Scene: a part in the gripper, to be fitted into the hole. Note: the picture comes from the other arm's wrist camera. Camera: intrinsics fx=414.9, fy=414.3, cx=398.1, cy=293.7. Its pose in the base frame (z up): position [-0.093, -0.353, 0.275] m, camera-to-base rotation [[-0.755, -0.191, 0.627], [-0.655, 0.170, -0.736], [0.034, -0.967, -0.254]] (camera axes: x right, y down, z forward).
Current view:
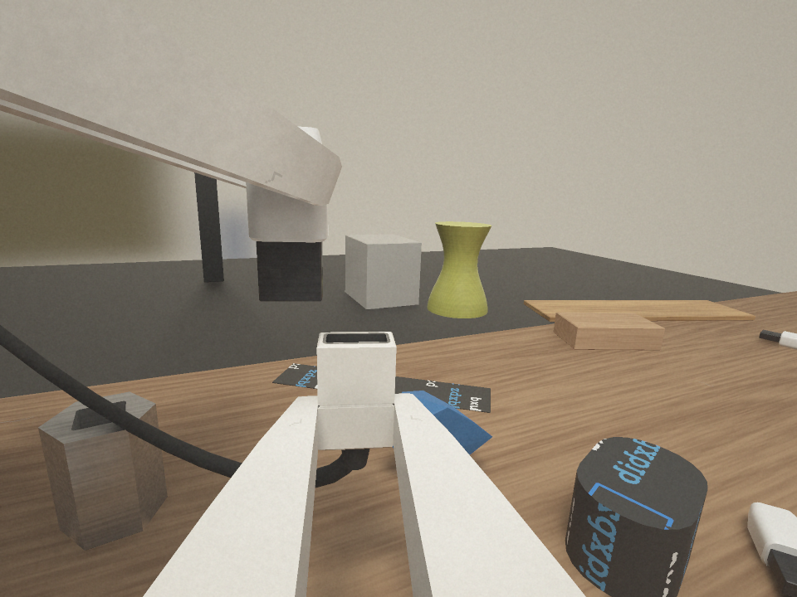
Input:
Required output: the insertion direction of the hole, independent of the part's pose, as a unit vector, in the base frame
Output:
[0.00, 0.00, -1.00]

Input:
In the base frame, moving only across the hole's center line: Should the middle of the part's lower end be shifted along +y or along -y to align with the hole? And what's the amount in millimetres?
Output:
9.3 mm -y

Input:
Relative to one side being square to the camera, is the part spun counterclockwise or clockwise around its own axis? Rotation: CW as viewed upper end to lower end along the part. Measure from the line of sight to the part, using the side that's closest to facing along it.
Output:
Clockwise

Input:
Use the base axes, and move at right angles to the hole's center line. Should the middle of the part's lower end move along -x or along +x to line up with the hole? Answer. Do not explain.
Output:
-x

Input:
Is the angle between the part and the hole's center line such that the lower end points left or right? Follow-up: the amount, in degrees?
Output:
0 degrees

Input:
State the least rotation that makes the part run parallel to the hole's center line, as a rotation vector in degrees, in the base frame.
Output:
[0, 0, 0]

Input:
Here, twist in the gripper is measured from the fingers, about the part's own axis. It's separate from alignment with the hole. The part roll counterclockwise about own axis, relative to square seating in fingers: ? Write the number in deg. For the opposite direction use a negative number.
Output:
-20

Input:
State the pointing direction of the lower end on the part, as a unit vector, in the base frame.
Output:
[0.00, 0.00, -1.00]

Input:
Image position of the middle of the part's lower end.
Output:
(292, 298)

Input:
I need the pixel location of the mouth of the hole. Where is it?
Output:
(356, 338)

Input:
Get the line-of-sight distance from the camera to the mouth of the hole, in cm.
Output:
8.7 cm

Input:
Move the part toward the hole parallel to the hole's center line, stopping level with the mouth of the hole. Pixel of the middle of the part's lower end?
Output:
(293, 338)

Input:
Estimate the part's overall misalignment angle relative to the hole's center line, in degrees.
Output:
0
